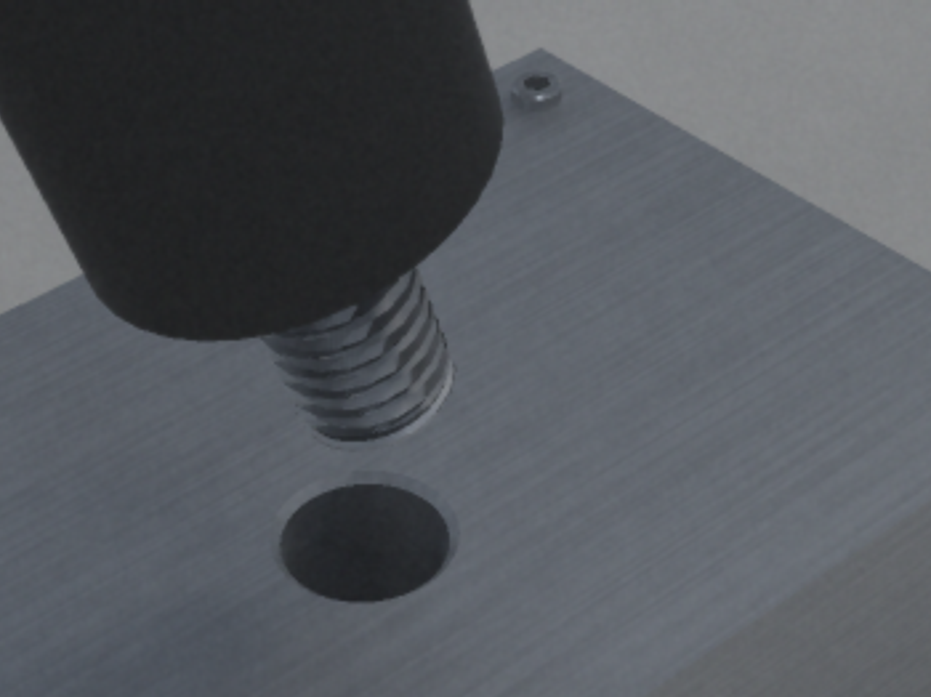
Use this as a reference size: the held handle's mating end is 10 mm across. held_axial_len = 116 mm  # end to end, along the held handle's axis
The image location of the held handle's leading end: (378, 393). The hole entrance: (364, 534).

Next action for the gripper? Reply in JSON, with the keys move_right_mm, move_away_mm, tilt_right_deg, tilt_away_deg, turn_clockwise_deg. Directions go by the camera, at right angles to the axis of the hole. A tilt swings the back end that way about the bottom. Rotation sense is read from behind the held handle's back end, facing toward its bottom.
{"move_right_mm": -1.3, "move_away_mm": 2.6, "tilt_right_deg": 16, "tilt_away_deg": 4, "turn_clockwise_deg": 0}
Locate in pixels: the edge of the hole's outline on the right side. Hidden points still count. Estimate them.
(449, 530)
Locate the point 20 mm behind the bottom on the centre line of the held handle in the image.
(262, 122)
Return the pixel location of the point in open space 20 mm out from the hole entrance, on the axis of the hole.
(350, 282)
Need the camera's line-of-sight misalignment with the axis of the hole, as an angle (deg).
47°
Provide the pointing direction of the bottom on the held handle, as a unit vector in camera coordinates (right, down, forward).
[0.31, 0.53, 0.79]
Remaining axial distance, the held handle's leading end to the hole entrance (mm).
13.9 mm
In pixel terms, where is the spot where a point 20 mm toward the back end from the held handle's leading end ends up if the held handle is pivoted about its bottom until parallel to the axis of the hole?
(365, 87)
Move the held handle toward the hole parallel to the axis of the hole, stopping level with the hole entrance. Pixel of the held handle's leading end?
(385, 561)
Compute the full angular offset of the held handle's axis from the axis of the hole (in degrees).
16°
